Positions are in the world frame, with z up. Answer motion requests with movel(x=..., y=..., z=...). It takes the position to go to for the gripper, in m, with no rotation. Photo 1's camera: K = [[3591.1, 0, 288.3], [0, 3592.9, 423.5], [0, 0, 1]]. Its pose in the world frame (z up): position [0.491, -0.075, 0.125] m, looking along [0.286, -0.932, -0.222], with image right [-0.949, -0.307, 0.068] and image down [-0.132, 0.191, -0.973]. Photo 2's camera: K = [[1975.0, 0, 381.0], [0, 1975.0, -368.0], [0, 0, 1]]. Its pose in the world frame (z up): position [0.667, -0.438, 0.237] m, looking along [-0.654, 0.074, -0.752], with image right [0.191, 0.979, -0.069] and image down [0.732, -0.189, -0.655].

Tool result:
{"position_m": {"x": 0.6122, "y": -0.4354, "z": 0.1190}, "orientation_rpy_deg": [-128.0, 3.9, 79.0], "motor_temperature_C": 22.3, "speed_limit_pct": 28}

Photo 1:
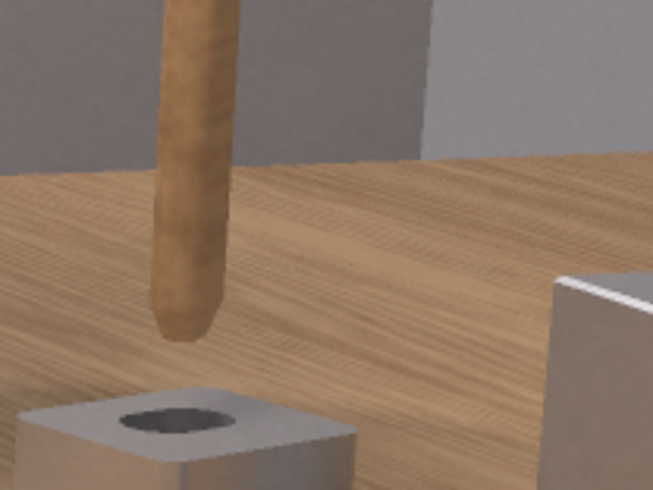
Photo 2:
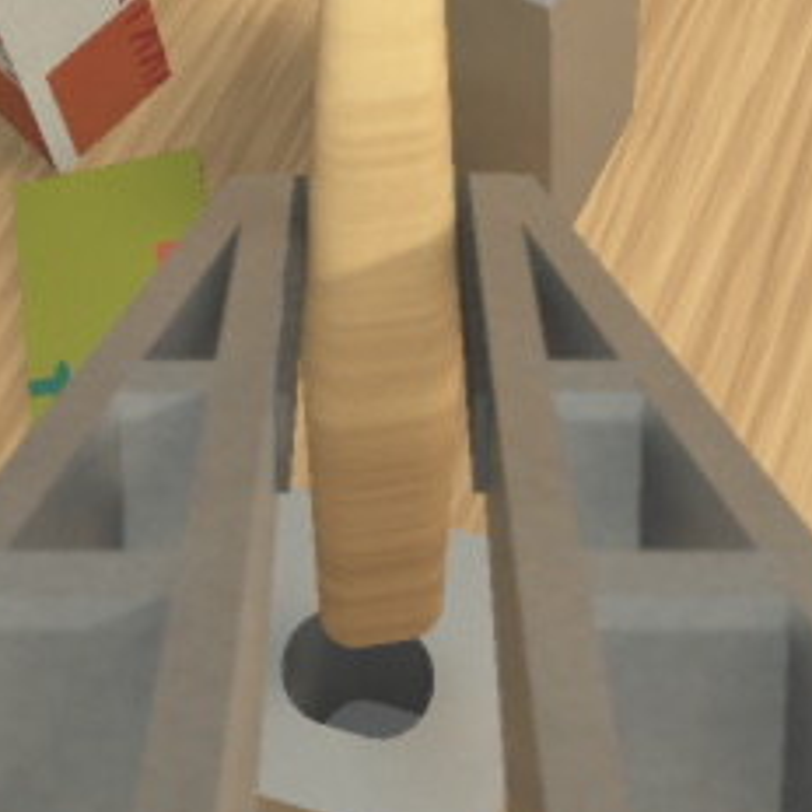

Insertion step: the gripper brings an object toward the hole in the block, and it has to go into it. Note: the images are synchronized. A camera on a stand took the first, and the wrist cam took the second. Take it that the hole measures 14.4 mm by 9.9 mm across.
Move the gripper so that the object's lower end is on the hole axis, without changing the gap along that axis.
movel(x=0.6135, y=-0.4386, z=0.1190)

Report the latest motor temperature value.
22.3 C

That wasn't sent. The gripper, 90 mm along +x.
movel(x=0.7022, y=-0.4354, z=0.1190)
